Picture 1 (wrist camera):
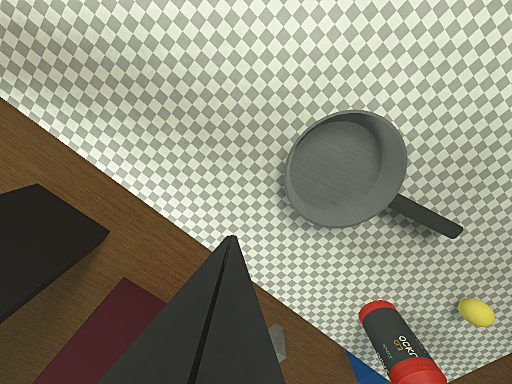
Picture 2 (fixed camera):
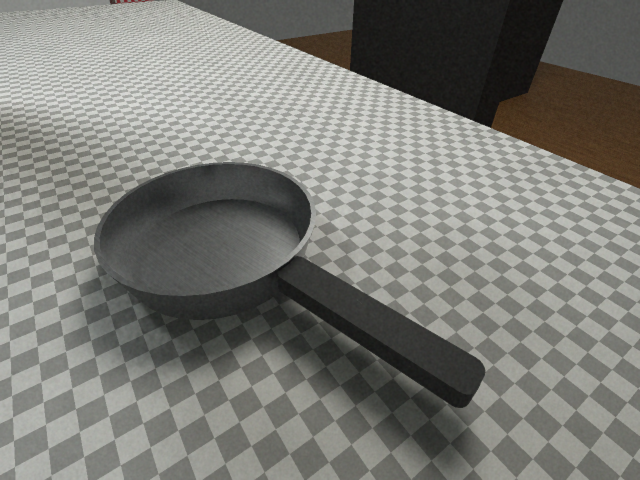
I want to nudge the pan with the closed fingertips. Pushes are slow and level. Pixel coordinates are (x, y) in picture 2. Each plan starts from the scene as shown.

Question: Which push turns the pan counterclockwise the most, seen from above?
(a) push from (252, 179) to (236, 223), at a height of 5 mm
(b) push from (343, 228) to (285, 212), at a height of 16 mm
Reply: (b)
